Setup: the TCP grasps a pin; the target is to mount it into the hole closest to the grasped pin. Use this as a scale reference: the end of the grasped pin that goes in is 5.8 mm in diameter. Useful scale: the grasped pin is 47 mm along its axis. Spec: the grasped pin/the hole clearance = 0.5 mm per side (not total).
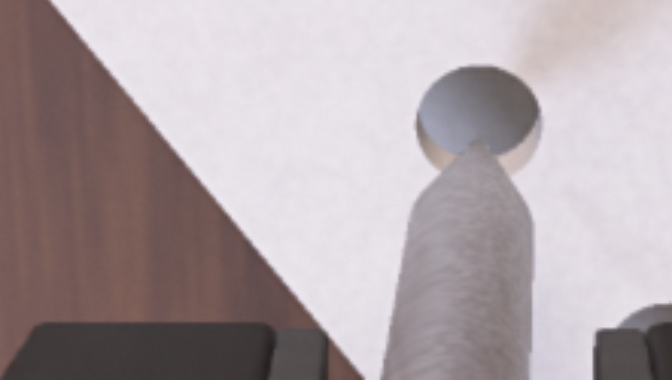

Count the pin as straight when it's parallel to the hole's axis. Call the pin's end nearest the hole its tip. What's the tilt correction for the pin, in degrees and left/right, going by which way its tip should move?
3° left

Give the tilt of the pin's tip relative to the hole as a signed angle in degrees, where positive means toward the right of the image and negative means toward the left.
+3°

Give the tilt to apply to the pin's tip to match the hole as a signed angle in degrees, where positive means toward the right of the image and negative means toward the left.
-3°
